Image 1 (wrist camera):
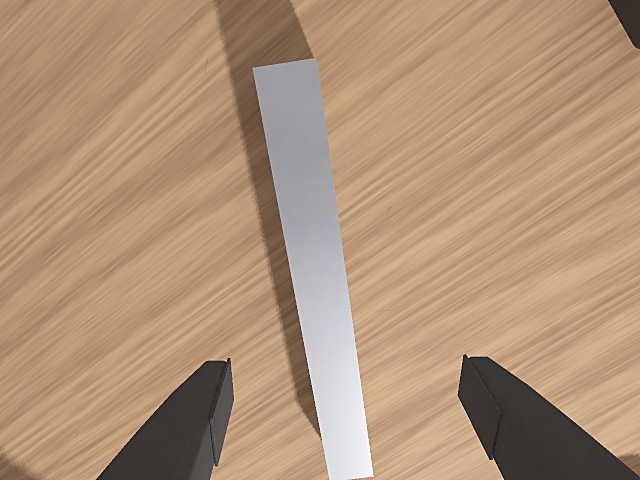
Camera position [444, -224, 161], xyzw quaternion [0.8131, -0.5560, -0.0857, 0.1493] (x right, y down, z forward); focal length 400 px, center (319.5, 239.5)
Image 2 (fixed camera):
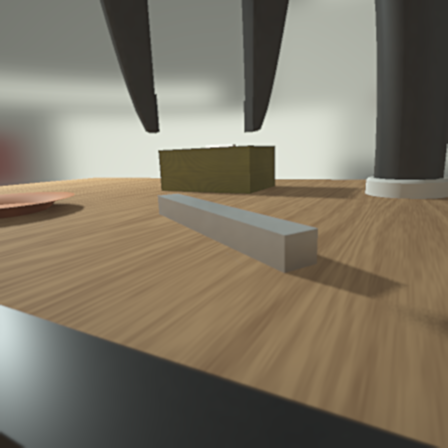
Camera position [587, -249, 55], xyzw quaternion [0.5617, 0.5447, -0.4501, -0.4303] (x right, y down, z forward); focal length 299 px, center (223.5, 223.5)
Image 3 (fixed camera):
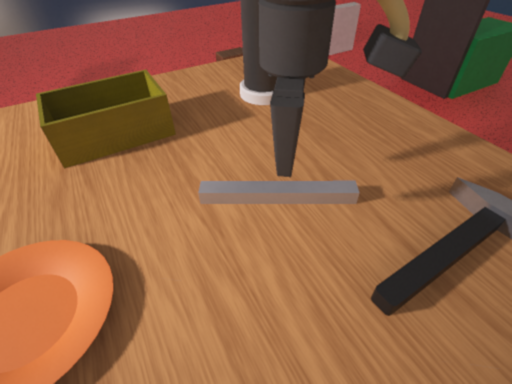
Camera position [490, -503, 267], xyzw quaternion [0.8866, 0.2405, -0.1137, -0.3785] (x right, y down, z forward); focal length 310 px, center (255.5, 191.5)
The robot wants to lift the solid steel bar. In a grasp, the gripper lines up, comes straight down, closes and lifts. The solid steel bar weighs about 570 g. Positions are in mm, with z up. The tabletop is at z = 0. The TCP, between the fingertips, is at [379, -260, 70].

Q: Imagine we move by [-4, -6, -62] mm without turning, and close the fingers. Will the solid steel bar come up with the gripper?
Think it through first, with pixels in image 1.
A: Open fingertips: [268, 293] and [415, 291]
Their height above the table: 8 mm
Way in: clear.
The fingers overlap it by 11 mm from their tips.
Width at the pads: 22 mm
Once gripped, the pads press on it about 5° from head-on.
Weight: about 570 g
Center of mass: [323, 300], 3 mm horizontally from the middle of where it's gripped
The pads can hold that.
Answer: Yes.
